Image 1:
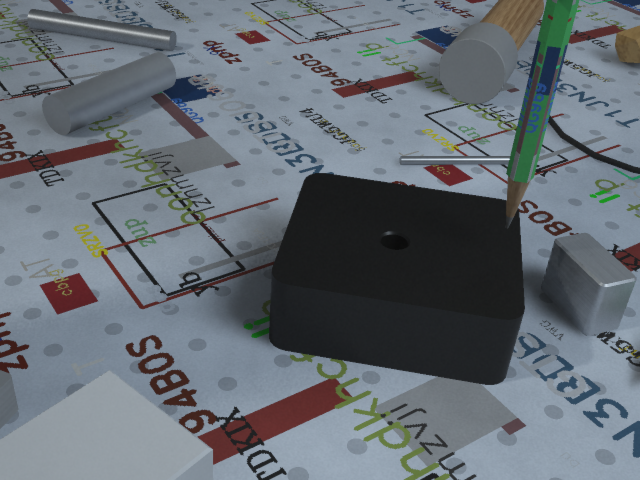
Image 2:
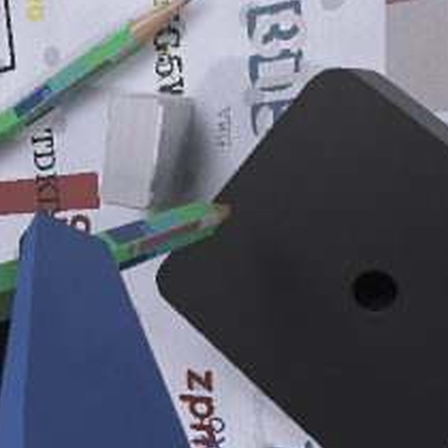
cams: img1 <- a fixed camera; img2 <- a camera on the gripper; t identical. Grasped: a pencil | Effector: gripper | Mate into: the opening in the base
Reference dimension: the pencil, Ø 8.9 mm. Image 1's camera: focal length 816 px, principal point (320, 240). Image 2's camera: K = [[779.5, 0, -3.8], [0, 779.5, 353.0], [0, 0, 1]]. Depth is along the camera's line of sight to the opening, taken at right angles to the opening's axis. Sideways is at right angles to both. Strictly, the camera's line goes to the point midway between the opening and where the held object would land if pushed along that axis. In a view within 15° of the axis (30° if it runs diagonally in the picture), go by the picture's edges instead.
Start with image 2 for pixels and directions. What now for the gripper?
Shift the pencil 0.034 m down in the image and 0.014 m closer to the camera. Then guide it straight in.
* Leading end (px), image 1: (506, 227)
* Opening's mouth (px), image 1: (394, 240)
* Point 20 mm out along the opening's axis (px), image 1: (401, 191)
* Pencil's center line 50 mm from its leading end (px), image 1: (540, 92)
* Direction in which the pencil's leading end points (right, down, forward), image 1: [-0.07, 0.81, 0.58]
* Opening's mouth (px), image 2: (373, 292)
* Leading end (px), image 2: (231, 208)
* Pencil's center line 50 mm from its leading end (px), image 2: (140, 241)
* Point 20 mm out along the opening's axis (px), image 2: (354, 311)
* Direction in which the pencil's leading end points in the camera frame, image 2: [0.58, -0.27, 0.77]
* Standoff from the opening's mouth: 0.010 m
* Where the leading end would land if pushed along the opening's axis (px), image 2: (245, 203)
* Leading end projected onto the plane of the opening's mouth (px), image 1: (501, 250)

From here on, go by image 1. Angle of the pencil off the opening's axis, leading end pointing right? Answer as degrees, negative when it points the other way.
0

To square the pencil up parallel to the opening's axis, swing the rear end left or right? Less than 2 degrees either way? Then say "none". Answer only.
none
